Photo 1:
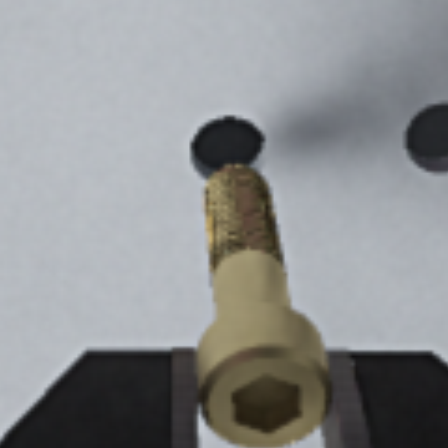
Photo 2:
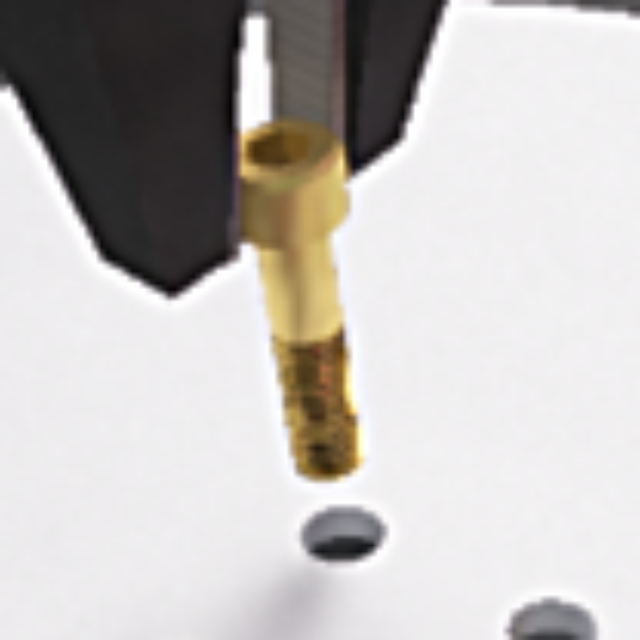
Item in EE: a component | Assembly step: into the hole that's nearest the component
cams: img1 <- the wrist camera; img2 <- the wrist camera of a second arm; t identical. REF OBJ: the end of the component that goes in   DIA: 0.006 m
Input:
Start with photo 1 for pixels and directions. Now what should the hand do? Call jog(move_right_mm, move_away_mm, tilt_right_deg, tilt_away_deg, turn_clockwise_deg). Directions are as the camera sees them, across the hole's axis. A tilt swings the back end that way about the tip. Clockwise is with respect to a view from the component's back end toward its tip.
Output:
jog(-0.2, -0.7, 0, -5, 0)
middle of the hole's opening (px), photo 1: (228, 152)
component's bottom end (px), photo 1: (236, 193)
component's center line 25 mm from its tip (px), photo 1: (262, 369)
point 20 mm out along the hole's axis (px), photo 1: (241, 252)
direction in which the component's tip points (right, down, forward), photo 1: [-0.04, -0.66, 0.75]
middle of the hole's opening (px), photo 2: (343, 534)
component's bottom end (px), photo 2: (329, 461)
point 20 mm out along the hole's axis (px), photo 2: (330, 339)
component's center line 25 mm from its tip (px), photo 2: (284, 195)
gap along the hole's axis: 7.6 mm
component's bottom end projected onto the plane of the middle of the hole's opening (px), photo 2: (334, 532)
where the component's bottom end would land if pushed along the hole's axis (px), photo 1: (231, 158)
